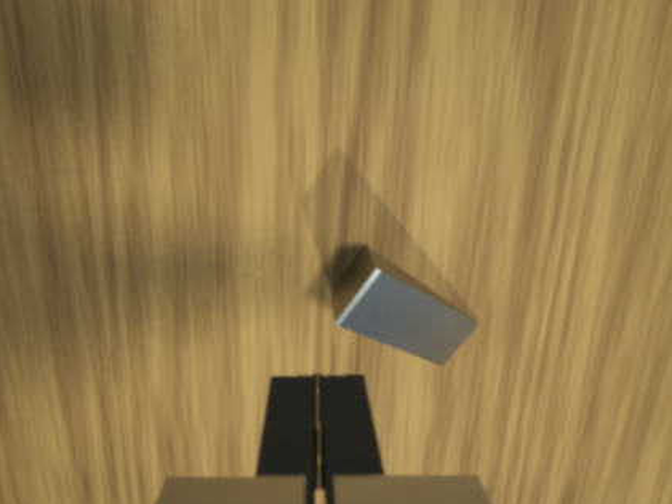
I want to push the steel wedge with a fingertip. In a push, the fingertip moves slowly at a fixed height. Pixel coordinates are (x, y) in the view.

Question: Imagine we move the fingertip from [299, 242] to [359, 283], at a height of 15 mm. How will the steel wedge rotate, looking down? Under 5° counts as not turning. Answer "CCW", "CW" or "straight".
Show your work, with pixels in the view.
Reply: In the view, it goes mostly right.
The center of mass is at [393, 305].
The push's line passes through the center of mass.
Pushing right, through the center of mass, slides it with almost no turn.
Answer: straight
